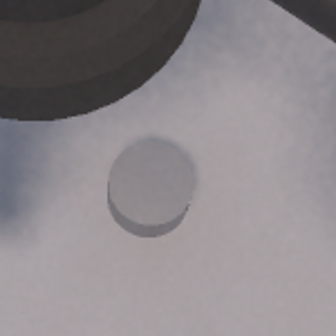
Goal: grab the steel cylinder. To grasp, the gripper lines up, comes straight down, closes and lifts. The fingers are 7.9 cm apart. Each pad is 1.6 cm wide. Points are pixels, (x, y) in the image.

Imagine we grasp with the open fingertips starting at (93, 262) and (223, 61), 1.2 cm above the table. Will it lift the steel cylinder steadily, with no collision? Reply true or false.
true
